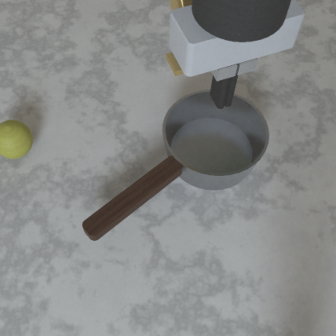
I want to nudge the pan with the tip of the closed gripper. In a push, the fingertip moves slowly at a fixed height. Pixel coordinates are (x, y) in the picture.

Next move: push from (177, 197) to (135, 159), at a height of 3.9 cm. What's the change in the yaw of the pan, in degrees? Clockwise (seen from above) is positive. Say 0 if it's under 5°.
32
